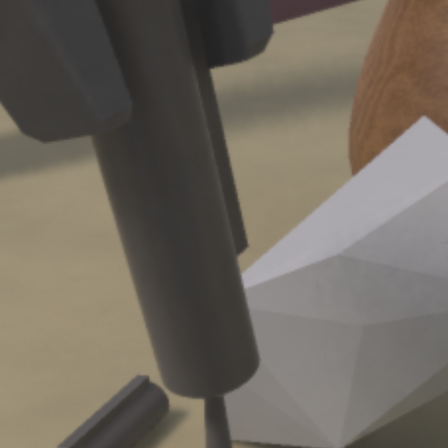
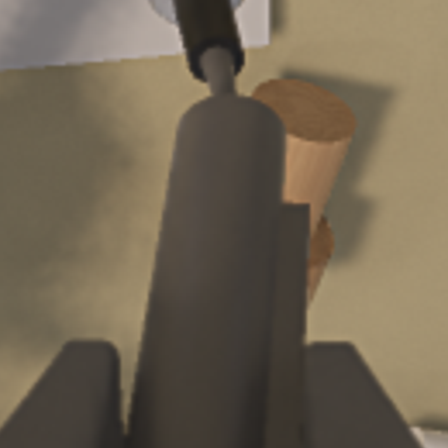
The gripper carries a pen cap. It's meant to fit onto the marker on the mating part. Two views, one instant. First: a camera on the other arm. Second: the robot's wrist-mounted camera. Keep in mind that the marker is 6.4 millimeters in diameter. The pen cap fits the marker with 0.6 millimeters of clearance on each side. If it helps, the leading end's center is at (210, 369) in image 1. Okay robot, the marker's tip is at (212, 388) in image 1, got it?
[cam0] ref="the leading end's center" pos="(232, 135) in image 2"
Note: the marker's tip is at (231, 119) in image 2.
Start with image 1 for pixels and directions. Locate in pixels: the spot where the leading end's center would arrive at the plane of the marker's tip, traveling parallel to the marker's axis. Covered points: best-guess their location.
(212, 389)
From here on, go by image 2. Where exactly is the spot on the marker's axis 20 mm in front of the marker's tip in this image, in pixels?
(267, 265)
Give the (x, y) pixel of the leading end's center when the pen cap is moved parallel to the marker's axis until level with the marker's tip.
(228, 121)
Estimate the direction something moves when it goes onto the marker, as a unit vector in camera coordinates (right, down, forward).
[-0.15, -0.44, 0.88]
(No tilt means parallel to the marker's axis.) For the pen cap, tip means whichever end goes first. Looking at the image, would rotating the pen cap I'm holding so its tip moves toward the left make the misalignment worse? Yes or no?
No
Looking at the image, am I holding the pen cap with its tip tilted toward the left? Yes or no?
No
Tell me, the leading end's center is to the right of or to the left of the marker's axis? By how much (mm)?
0 mm
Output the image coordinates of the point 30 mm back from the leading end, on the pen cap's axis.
(202, 396)
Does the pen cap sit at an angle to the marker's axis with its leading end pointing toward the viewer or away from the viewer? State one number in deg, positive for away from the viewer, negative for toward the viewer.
0
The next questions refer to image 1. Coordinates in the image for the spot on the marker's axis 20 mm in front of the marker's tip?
(193, 194)
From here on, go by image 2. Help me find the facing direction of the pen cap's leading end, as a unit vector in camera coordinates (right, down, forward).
[0.07, -0.49, 0.87]
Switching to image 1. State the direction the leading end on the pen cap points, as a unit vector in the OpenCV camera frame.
[0.13, 0.72, 0.68]
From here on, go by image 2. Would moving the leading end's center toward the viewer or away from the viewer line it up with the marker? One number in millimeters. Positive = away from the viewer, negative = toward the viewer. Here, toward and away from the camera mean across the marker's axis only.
0
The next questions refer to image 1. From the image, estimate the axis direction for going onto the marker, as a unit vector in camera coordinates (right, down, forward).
[0.03, 0.85, 0.52]
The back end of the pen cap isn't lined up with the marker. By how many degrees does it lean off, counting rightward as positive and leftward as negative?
-7°
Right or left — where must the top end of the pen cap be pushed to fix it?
It must be pushed to the right.
